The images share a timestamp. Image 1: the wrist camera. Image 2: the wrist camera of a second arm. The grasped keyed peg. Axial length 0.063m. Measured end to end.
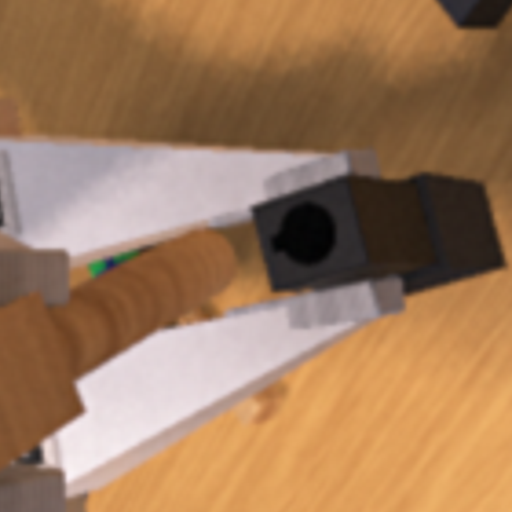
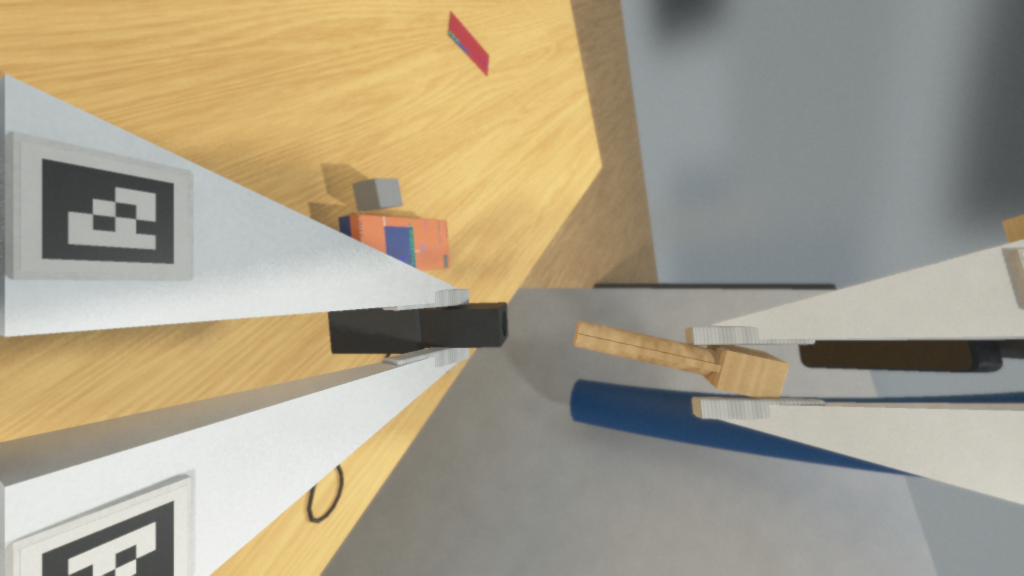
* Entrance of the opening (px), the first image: (307, 233)
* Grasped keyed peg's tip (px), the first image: (204, 262)
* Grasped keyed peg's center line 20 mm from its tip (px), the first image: (130, 302)
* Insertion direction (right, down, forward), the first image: [0.47, 0.01, 0.88]
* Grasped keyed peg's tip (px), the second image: (576, 333)
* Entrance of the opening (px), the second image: (504, 323)
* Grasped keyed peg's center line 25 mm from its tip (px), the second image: (652, 349)
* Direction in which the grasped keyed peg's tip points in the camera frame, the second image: [-0.97, -0.20, 0.11]
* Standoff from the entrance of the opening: 25 mm
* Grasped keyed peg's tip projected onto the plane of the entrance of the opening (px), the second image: (503, 334)
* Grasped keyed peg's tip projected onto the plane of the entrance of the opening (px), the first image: (289, 261)
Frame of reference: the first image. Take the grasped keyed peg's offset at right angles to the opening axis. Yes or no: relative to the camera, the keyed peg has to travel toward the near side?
Yes
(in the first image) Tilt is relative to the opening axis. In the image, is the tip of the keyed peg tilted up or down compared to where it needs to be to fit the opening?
up
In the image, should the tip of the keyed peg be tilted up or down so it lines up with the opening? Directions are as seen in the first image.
down
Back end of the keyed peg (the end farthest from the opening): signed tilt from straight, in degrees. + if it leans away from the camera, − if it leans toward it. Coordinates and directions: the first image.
-4.3°
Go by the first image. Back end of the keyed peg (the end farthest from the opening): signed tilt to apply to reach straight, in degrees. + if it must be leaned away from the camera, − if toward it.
4.3°
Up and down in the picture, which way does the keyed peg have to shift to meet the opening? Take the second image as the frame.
Up
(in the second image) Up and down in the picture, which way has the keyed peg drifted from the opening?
Down
